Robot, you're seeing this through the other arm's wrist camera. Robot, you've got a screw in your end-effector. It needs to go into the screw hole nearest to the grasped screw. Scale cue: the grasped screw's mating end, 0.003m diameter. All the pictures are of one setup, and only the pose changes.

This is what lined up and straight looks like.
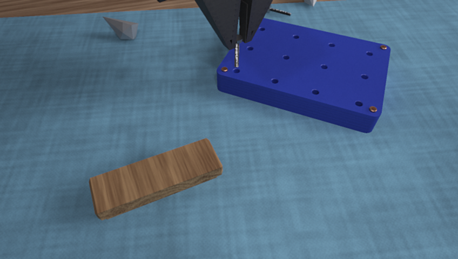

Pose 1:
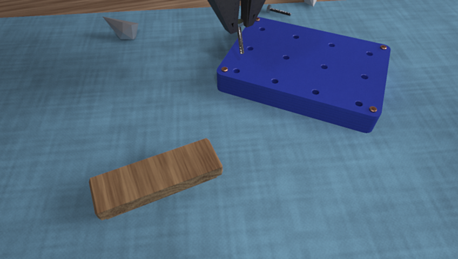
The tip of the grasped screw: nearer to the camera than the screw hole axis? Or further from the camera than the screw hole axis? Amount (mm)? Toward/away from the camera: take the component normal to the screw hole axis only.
further, 4.4 mm

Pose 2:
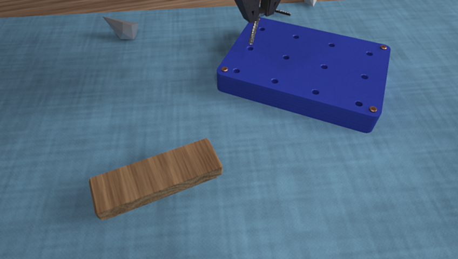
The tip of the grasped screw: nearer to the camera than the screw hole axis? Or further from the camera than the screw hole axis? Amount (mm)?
nearer, 3.1 mm

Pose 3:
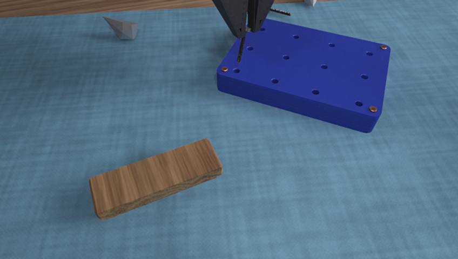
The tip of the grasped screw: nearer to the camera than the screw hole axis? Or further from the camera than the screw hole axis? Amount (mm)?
nearer, 1.4 mm

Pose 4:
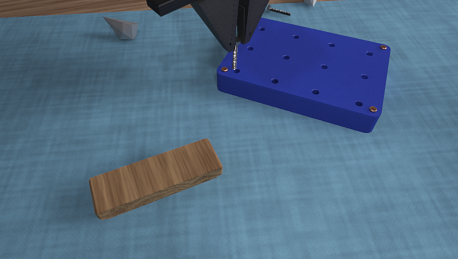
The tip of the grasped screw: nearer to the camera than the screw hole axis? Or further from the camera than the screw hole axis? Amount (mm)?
further, 2.3 mm

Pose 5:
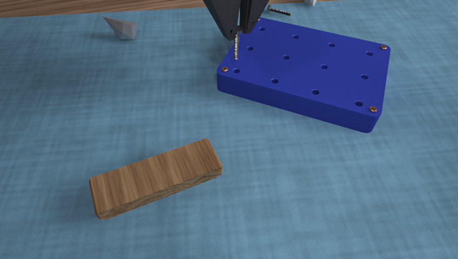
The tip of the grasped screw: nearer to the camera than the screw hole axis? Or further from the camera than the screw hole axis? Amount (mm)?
further, 0.8 mm
